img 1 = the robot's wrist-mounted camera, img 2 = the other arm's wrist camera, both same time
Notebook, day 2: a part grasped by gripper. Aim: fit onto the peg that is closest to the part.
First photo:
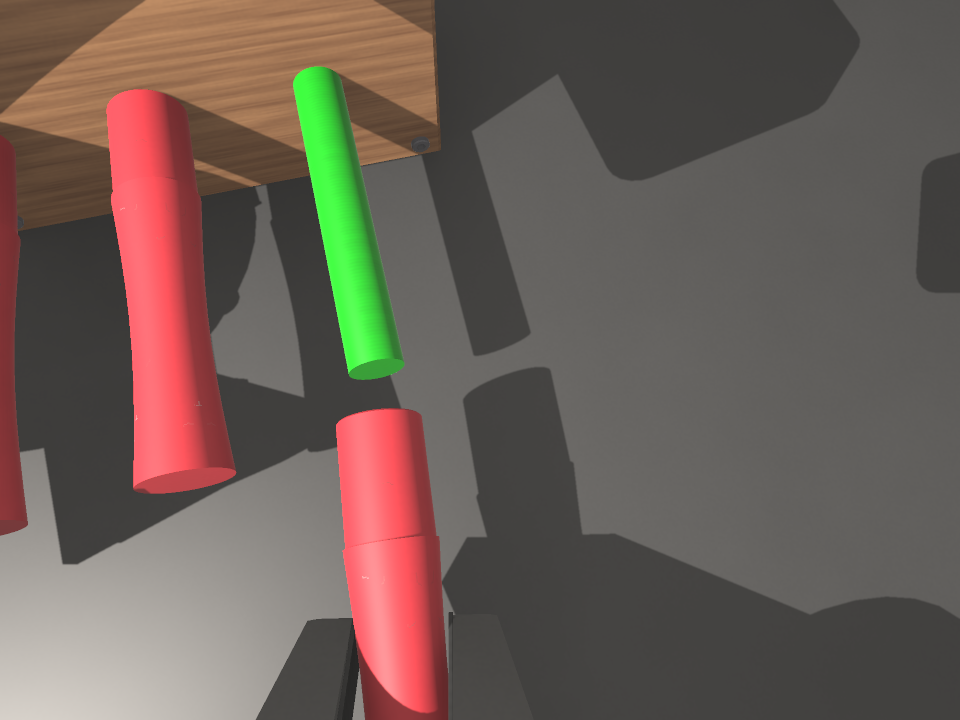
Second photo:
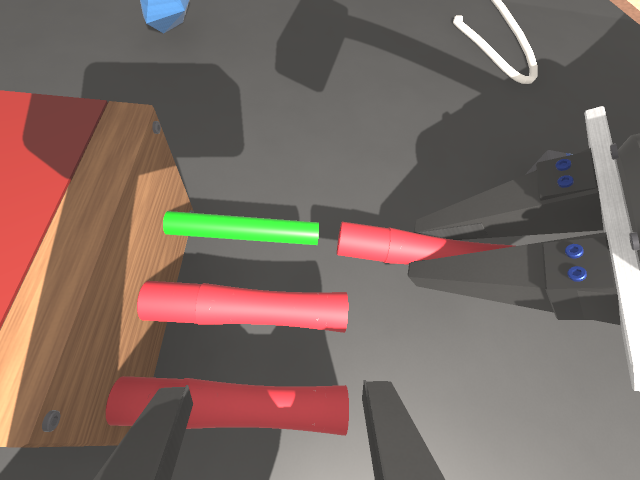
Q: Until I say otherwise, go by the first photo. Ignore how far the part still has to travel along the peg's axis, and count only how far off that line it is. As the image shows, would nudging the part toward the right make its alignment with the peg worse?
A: No
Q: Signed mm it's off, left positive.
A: 1.4 mm
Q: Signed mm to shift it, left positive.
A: -1.4 mm
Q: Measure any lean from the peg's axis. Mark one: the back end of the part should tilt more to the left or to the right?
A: right
